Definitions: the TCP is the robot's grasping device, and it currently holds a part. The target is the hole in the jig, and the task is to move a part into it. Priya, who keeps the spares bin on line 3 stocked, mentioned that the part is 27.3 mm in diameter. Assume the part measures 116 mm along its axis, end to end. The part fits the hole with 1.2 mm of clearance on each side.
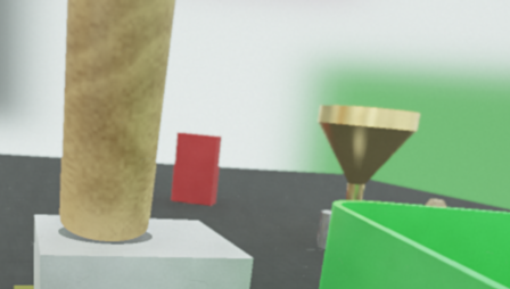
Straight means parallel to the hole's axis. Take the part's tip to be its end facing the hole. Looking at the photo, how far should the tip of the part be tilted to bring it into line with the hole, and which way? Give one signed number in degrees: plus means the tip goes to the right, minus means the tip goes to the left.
1.6°
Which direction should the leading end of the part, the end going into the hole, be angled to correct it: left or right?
right
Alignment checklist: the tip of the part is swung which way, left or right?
left
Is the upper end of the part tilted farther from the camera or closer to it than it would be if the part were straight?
closer
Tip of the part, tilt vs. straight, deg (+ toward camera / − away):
-14.8°
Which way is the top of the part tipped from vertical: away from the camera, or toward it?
toward
